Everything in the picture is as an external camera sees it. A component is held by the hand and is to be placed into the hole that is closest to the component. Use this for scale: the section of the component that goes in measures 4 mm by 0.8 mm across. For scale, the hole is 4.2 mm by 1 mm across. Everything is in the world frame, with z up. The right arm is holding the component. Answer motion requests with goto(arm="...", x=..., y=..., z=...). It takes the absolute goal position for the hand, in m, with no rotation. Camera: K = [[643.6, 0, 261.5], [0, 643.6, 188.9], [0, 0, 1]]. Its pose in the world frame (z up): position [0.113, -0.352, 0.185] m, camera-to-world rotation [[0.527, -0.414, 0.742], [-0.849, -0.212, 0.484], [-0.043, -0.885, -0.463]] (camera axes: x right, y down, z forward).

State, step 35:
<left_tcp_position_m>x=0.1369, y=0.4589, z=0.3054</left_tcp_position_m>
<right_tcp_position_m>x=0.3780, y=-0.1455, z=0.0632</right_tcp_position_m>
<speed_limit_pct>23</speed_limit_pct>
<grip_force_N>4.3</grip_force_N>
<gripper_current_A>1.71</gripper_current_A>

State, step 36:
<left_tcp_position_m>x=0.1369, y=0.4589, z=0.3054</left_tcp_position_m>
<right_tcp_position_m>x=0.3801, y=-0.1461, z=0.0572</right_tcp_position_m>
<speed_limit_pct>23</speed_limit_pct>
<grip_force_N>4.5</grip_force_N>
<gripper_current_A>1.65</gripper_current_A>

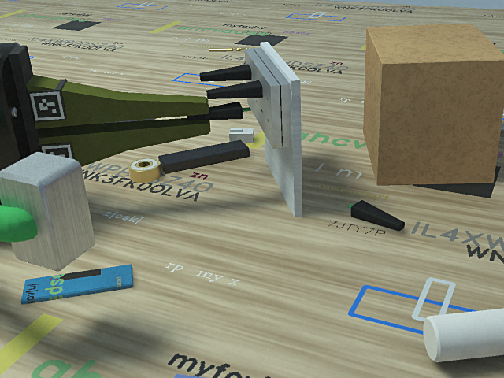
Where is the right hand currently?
x=0.3801, y=-0.1461, z=0.0572
